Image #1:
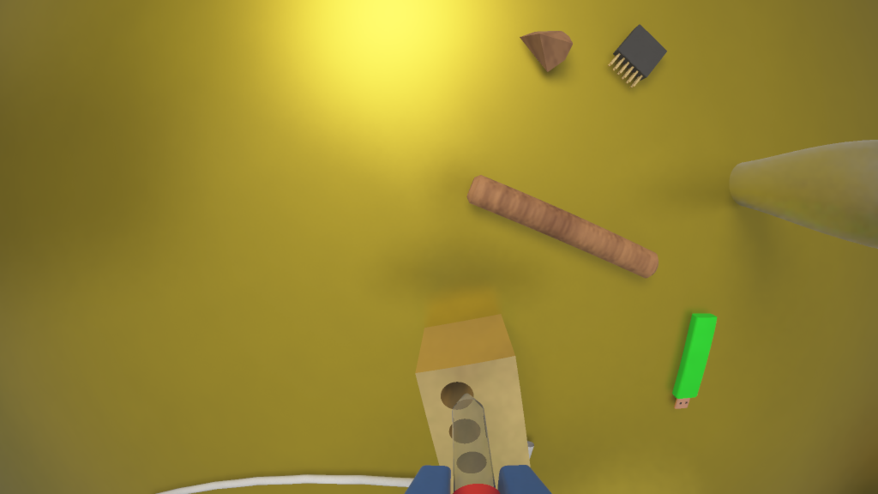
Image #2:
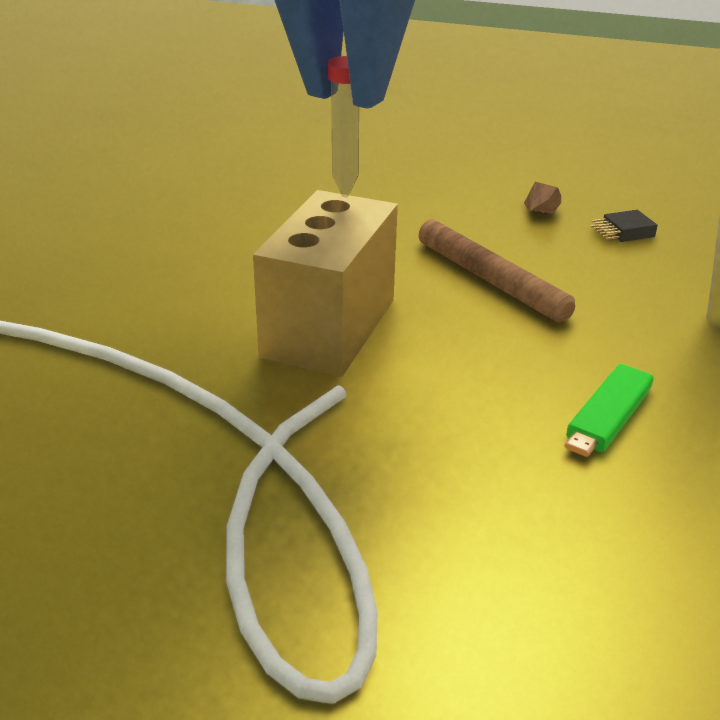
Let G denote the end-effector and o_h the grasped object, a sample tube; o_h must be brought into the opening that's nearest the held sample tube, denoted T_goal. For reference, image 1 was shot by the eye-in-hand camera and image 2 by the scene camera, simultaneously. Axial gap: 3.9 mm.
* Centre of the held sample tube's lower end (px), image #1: (466, 396)
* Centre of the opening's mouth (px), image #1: (457, 396)
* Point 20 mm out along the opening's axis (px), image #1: (457, 431)
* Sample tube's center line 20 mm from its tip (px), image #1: (470, 436)
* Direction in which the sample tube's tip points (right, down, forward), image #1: [0.01, -0.21, 0.98]
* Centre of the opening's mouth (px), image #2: (335, 206)
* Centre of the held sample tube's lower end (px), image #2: (345, 196)
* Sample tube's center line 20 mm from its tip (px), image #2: (345, 144)
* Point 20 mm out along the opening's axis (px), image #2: (335, 153)
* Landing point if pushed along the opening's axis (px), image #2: (345, 205)
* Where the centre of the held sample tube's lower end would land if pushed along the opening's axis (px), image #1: (466, 390)

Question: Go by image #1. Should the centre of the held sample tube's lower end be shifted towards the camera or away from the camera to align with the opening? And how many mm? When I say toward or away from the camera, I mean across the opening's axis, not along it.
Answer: 2.0 mm away

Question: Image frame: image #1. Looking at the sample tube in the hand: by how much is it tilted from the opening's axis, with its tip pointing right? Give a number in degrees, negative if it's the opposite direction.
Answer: -1.2

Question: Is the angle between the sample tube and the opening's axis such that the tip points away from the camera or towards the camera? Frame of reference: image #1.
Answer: Towards

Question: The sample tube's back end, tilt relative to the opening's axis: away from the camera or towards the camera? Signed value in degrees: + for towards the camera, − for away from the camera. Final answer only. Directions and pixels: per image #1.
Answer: -3.0
